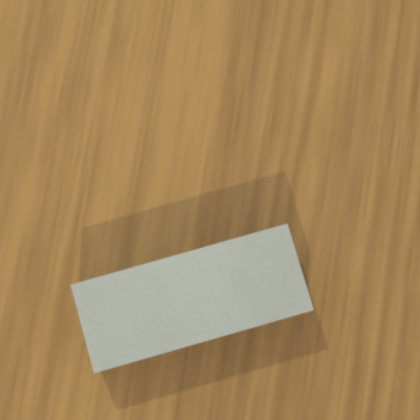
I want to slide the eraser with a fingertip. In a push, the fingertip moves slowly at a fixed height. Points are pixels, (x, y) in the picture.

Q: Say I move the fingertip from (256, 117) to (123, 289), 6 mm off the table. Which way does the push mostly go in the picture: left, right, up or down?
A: down

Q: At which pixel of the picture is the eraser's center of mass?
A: (191, 298)

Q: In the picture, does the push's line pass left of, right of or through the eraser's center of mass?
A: Left of it

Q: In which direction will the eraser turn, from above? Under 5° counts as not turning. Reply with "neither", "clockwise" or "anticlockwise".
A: anticlockwise
